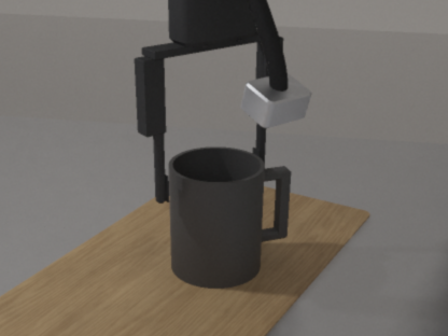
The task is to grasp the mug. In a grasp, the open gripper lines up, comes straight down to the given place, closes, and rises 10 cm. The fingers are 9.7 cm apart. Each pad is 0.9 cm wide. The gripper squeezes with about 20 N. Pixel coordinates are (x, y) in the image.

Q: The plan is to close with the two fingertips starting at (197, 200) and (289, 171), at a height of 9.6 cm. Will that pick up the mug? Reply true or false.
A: false
